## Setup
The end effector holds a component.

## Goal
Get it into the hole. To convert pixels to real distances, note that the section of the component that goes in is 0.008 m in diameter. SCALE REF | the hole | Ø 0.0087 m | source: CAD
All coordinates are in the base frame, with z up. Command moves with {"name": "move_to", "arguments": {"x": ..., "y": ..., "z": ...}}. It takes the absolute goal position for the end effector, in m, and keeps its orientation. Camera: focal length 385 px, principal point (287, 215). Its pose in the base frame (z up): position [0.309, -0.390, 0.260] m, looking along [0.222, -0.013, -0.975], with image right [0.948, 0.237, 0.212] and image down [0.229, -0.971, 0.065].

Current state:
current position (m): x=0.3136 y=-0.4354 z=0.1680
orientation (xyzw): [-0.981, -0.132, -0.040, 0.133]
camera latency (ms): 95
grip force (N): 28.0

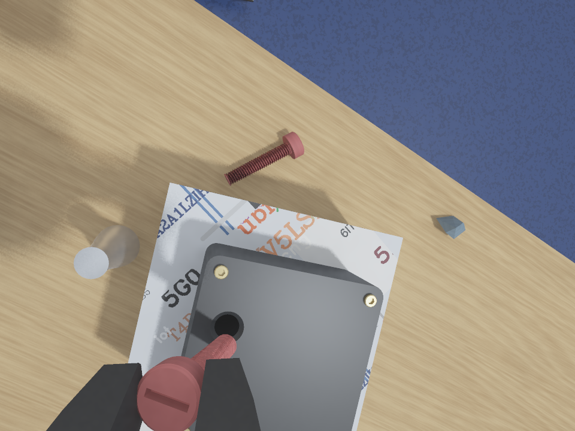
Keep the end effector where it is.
{"name": "move_to", "arguments": {"x": 0.3136, "y": -0.4354, "z": 0.1680}}
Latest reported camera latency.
95 ms
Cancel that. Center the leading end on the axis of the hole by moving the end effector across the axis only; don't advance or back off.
{"name": "move_to", "arguments": {"x": 0.3131, "y": -0.4303, "z": 0.1680}}
